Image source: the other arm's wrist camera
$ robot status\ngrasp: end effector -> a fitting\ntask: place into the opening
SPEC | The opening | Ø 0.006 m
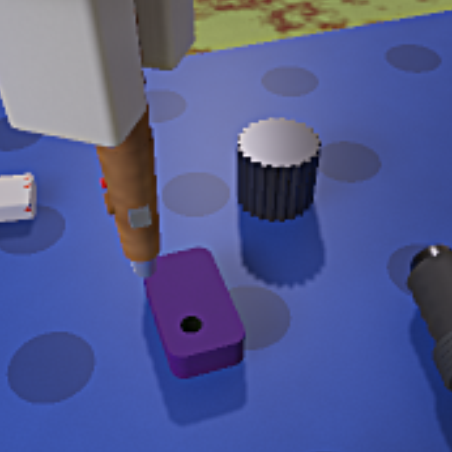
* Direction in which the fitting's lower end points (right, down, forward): [0.02, 0.61, 0.79]
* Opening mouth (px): (191, 324)
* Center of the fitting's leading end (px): (145, 269)
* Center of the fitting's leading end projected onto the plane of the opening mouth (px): (156, 333)
